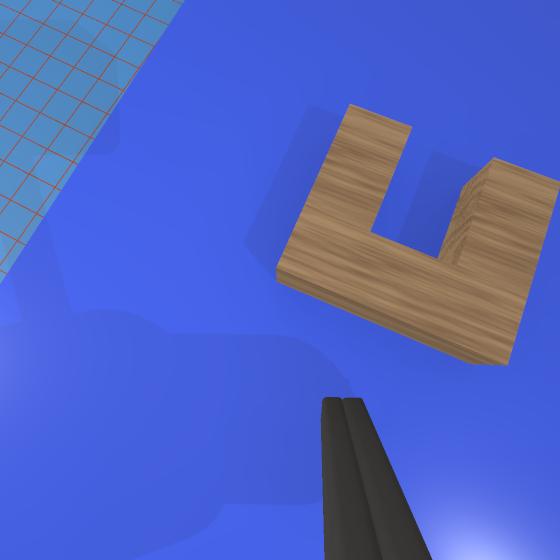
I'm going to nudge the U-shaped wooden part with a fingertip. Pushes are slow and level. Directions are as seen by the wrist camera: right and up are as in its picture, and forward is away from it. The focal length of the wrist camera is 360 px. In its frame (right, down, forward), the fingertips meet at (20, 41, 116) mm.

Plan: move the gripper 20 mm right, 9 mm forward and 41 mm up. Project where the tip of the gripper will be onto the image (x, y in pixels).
(395, 279)

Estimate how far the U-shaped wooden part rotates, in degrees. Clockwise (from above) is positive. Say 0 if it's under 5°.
0
